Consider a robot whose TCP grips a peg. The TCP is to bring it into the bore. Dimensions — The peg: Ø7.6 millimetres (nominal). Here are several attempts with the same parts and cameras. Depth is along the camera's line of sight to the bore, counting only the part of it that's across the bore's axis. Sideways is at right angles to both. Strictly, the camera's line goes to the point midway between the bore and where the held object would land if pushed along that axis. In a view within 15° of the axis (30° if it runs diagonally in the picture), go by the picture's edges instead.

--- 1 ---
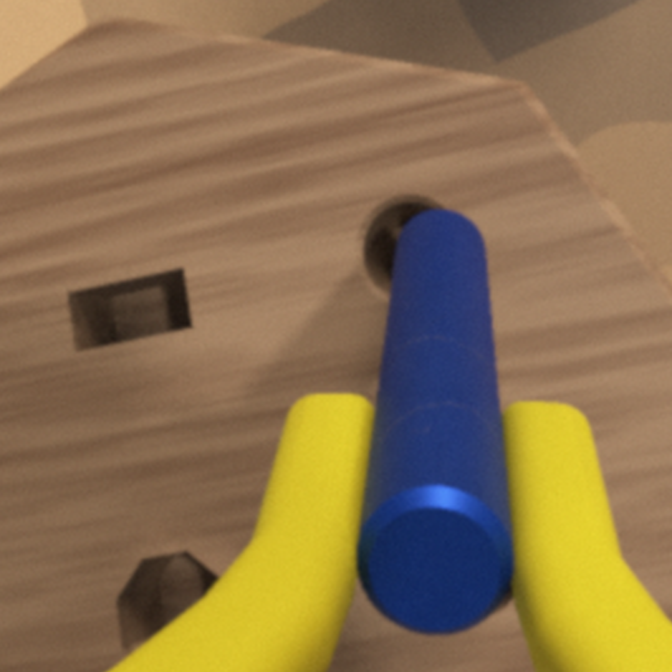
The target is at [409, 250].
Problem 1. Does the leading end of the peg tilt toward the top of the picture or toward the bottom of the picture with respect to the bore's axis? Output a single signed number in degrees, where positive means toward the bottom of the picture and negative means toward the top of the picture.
-20

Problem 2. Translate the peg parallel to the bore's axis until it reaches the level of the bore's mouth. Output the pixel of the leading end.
[445, 252]

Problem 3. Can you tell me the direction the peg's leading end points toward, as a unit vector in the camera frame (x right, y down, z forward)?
[0.07, -0.12, 0.99]

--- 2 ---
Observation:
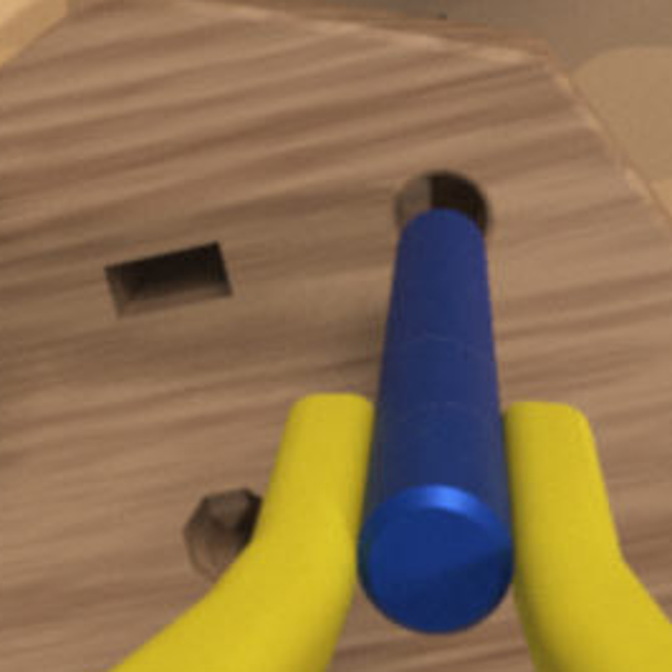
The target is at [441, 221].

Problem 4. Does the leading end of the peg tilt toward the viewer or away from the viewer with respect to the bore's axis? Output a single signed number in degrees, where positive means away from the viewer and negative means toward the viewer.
0

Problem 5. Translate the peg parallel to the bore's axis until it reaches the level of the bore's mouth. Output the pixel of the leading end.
[441, 221]

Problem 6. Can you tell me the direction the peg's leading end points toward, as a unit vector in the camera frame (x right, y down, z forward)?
[0.07, -0.12, 0.99]

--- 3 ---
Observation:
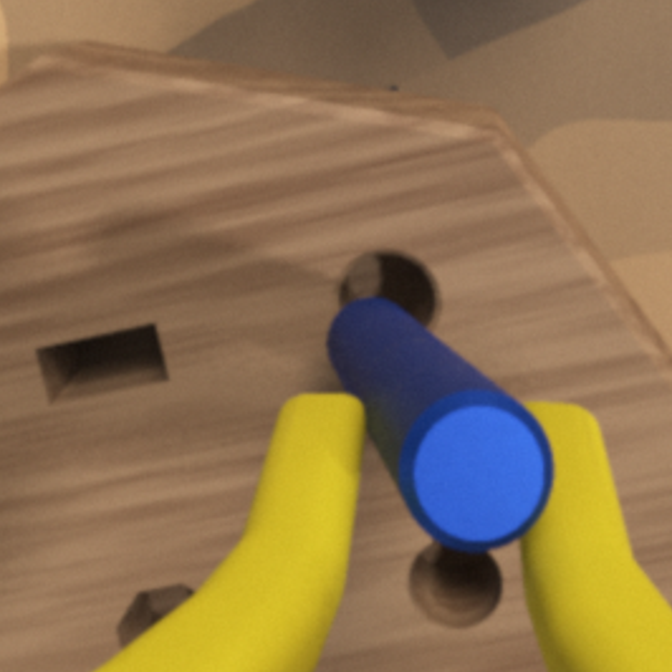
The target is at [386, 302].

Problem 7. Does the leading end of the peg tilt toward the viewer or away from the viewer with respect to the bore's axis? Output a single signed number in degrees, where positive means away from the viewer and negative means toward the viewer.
12

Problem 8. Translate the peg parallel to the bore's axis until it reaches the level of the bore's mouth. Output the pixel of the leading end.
[373, 327]

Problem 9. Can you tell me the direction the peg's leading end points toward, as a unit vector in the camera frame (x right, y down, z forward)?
[-0.08, 0.11, 0.99]

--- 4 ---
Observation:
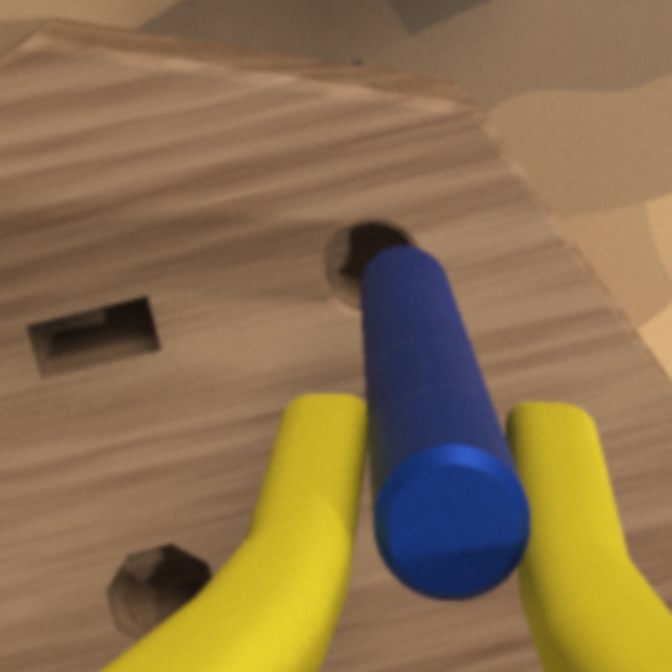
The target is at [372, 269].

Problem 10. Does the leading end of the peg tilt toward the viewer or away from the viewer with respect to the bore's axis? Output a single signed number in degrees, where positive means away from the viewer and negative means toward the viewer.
7

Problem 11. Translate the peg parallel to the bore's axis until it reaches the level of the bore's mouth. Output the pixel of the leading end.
[389, 253]

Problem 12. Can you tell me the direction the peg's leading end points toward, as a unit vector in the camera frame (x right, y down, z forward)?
[-0.01, -0.03, 1.00]

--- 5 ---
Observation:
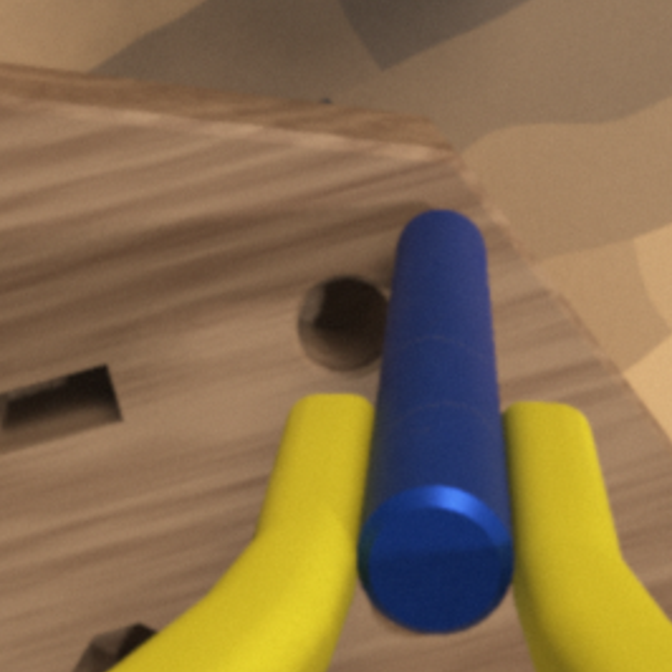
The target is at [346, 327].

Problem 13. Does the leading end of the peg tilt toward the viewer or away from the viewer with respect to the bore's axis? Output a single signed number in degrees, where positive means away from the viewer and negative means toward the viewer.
5

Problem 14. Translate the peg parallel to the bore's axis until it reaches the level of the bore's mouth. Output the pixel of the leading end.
[435, 240]

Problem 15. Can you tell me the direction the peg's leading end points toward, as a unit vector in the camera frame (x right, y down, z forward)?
[0.07, -0.12, 0.99]

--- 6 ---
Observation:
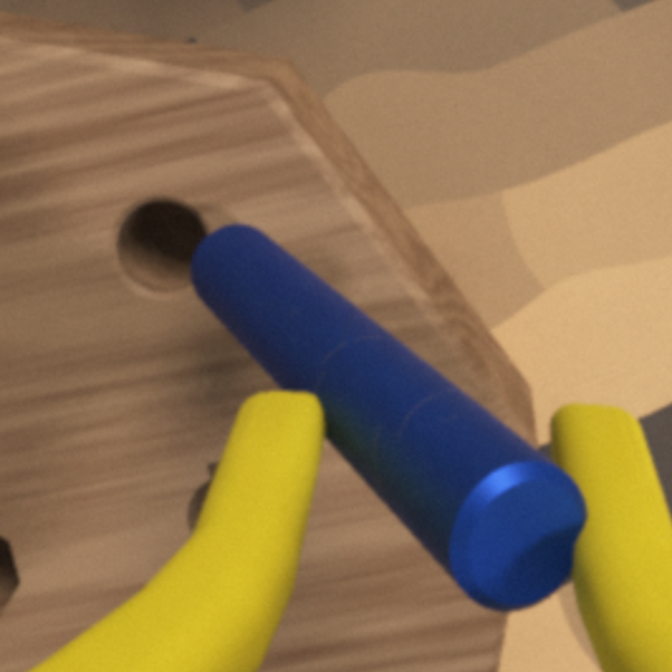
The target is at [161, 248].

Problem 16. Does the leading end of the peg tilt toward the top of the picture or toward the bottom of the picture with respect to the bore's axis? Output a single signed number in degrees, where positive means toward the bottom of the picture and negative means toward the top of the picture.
1

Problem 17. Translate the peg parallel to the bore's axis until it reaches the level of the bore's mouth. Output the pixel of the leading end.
[248, 239]

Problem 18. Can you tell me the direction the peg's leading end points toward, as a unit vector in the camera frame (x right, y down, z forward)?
[-0.35, -0.09, 0.93]

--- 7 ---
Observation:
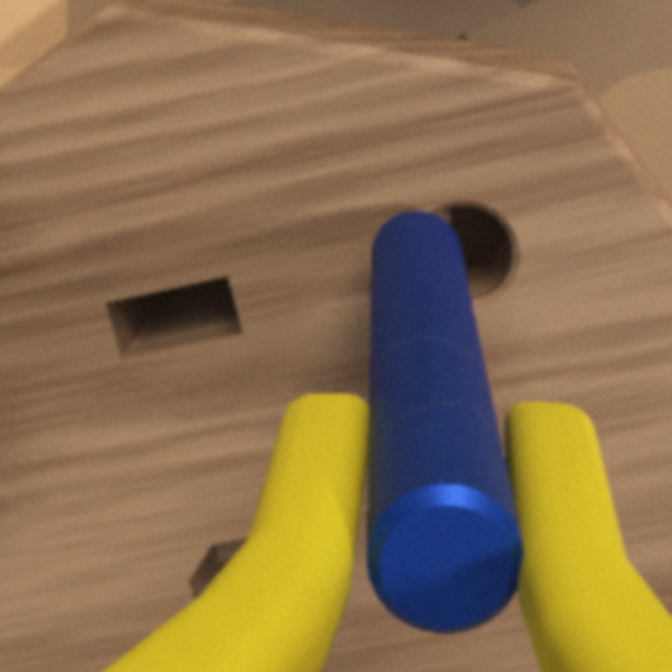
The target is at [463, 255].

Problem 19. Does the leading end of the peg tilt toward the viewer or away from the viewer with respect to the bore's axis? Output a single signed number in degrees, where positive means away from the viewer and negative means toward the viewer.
0

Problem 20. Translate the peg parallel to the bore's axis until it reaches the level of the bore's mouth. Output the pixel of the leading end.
[416, 244]

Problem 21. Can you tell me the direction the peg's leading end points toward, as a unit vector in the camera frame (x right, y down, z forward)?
[0.02, -0.12, 0.99]
